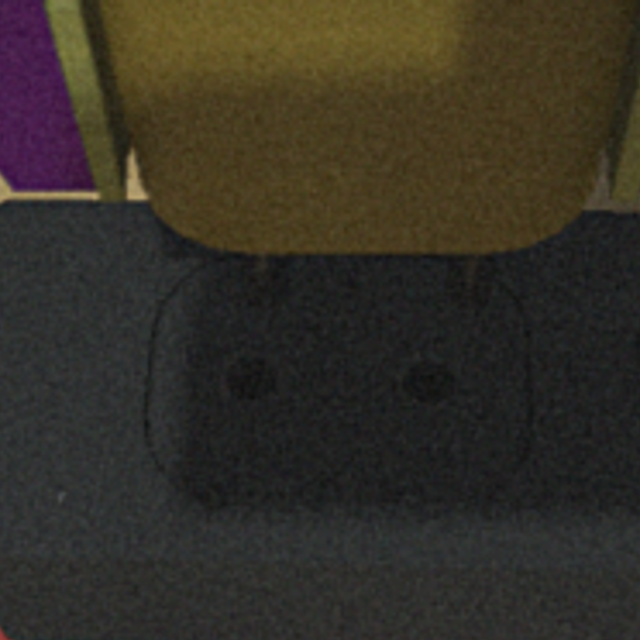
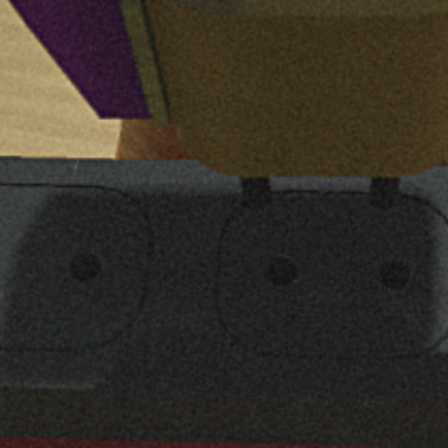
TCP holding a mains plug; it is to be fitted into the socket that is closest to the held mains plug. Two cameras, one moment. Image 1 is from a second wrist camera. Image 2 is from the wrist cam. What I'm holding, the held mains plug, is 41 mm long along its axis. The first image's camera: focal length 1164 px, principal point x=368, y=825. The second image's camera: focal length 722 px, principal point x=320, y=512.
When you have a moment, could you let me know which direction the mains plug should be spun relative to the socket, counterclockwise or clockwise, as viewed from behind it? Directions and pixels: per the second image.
Clockwise
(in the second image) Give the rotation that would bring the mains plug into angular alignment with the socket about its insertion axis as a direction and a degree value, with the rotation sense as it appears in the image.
clockwise 1.7 deg
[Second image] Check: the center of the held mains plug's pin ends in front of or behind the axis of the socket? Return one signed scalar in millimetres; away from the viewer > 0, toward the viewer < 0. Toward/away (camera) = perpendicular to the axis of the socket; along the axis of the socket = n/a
2.2
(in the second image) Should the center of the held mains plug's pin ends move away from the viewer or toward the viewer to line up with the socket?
toward
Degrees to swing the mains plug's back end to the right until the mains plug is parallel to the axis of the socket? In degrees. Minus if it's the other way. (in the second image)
0.0
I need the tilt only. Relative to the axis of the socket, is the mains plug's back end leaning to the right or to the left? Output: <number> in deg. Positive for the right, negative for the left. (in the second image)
0.0
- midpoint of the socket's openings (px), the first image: x=339, y=377
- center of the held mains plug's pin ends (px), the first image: x=368, y=295
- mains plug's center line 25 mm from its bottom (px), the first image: x=368, y=48
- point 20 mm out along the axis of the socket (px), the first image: x=334, y=231
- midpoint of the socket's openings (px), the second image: x=338, y=271
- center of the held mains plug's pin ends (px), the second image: x=320, y=199
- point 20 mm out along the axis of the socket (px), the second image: x=341, y=186
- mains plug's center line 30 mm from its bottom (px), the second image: x=320, y=9
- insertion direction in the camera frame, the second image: [0.00, 0.29, 0.96]
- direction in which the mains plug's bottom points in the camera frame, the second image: [0.00, 0.29, 0.96]
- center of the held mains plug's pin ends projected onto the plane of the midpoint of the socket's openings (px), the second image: x=320, y=260
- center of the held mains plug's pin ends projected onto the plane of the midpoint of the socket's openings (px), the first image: x=368, y=395
